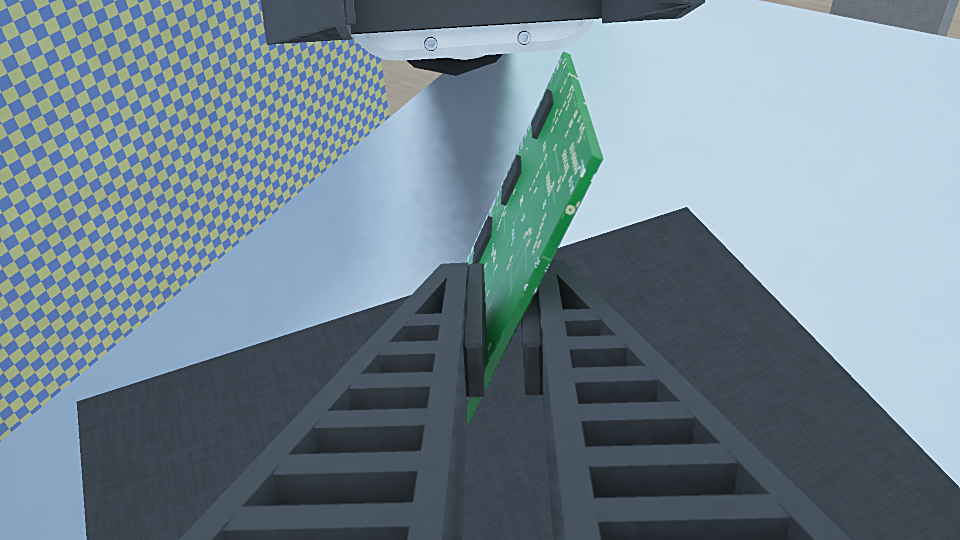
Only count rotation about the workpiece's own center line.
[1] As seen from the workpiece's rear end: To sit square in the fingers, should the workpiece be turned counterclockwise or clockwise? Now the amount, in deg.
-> 26 degrees counterclockwise
